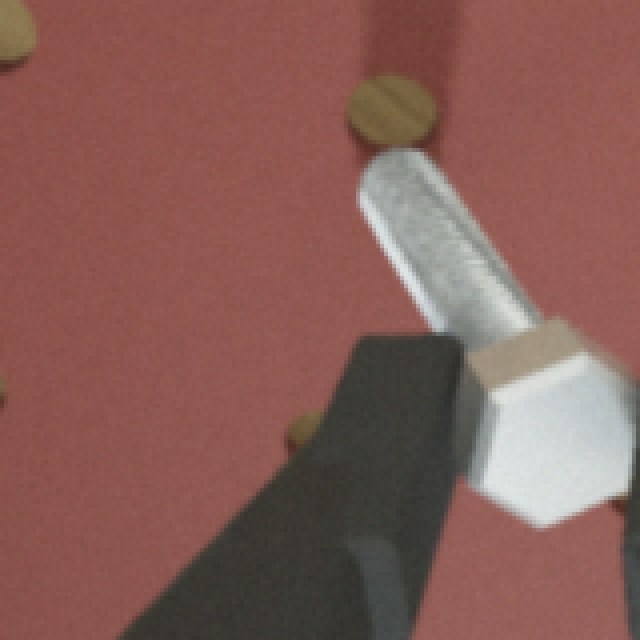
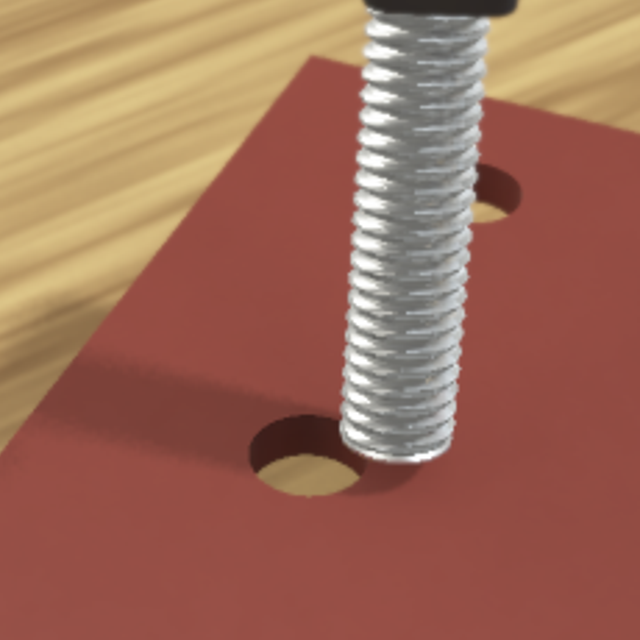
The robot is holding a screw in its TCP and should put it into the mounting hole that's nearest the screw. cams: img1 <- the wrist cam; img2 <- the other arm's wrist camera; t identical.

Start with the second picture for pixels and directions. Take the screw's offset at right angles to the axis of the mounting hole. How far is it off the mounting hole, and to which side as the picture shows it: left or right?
6.0 mm to the right
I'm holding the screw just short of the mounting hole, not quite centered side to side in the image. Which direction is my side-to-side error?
Rightward.
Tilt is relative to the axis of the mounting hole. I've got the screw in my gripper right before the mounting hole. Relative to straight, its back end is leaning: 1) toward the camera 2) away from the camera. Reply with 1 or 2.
2
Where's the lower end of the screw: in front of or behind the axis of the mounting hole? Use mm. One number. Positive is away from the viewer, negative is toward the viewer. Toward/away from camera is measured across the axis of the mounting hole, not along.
-0.2
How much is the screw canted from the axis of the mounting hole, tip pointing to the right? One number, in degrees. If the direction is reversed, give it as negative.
-1
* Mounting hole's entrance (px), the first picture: (392, 118)
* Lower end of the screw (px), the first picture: (399, 186)
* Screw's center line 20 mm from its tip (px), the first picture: (456, 276)
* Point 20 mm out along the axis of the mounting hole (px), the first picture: (390, 207)
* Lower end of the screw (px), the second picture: (395, 440)
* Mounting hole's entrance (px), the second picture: (308, 454)
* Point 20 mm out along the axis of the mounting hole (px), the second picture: (316, 221)
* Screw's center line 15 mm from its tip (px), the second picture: (411, 238)
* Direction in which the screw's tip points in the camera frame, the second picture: [-0.05, 0.87, 0.50]
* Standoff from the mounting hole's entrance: 2.0 mm
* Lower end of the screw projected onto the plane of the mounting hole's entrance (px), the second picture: (394, 460)
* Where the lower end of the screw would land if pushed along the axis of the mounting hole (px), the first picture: (400, 178)
